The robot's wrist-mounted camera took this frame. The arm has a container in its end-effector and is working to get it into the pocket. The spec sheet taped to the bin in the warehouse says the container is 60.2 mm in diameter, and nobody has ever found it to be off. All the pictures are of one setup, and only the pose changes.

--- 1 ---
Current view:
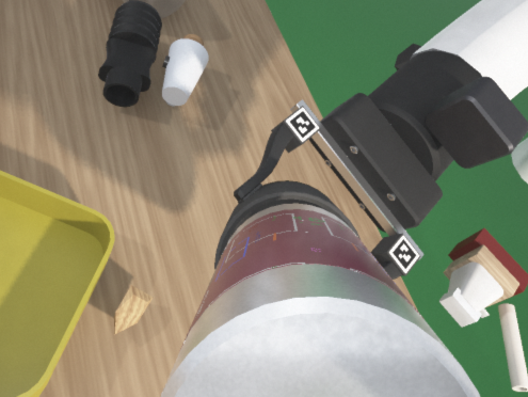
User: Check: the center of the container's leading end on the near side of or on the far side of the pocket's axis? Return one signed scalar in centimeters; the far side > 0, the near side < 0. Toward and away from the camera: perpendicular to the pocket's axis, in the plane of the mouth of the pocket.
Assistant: -0.33
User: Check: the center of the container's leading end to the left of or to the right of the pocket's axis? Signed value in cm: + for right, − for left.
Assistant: 0.09
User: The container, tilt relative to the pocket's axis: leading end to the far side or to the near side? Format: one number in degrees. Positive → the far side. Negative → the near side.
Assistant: 0
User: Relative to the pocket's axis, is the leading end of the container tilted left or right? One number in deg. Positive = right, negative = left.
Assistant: 1

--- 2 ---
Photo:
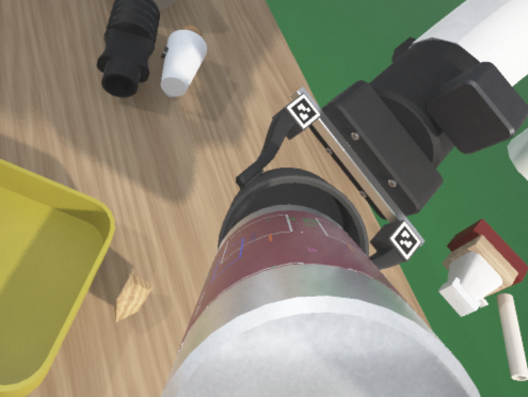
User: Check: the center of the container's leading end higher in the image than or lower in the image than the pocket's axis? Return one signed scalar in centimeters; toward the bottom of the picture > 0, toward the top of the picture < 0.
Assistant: 0.47
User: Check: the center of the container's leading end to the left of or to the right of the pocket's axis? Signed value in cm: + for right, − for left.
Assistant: -0.43
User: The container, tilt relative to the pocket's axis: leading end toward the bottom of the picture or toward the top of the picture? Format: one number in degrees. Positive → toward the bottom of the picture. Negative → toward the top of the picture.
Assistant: 0
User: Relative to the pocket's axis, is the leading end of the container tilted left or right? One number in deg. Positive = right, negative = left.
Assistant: 0
